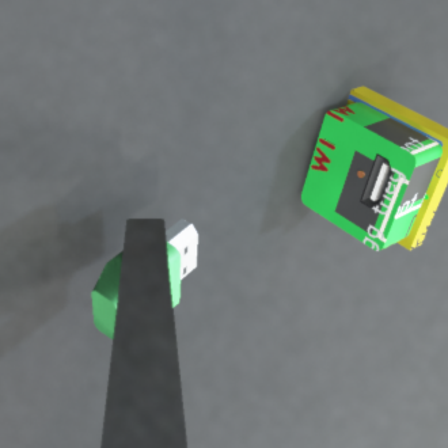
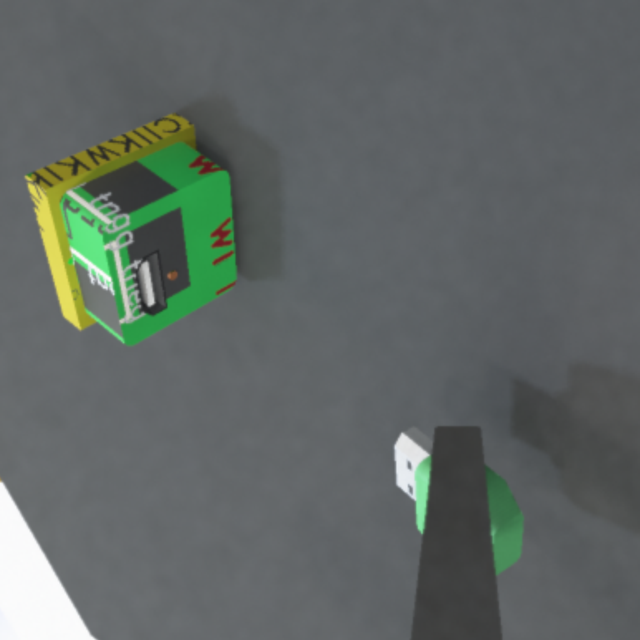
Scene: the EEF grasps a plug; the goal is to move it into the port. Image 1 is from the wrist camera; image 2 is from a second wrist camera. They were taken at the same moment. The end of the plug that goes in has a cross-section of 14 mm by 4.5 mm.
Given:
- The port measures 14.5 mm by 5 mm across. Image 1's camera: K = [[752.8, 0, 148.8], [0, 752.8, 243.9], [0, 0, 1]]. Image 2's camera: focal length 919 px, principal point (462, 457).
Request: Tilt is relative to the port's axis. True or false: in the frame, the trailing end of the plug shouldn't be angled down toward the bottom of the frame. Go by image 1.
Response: True
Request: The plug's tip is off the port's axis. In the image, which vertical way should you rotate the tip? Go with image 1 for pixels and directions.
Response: Down
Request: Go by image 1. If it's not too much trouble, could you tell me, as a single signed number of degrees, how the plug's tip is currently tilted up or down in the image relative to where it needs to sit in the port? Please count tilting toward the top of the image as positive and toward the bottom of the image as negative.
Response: +14°
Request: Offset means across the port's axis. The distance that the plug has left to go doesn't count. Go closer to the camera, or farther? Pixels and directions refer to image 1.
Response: Closer.
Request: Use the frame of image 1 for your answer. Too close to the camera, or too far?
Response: Too far.
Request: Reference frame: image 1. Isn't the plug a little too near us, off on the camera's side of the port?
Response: No
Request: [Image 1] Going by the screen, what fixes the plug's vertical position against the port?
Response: Bring it lower
